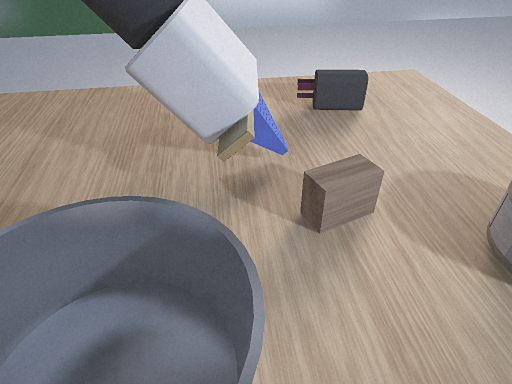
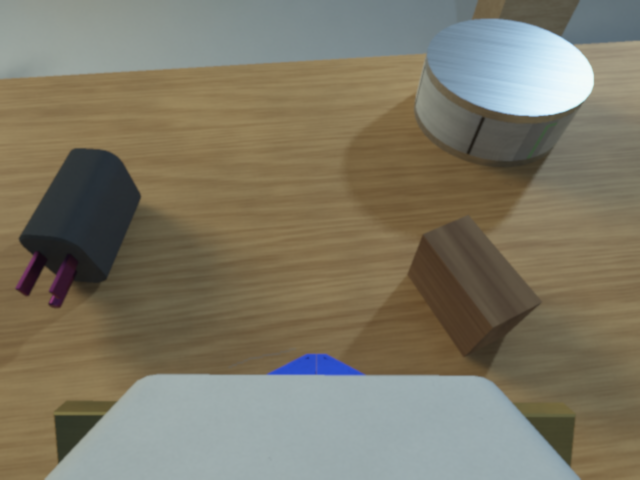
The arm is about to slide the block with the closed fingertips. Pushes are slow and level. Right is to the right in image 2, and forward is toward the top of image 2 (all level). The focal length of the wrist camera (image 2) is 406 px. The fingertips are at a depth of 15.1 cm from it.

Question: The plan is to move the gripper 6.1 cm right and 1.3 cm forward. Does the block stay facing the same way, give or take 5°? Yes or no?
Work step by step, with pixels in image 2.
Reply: The push goes from (316, 361) to (474, 329).
In image 2, it goes mostly right.
The center of mass is at (465, 286). Projected to the push's height, it's at (462, 291).
The push's line passes below the center of mass.
Pushing right, below the center of mass, turns it counterclockwise.
Answer: No

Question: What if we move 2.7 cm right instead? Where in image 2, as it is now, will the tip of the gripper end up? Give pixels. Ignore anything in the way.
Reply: (390, 362)

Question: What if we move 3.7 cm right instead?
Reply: (415, 361)
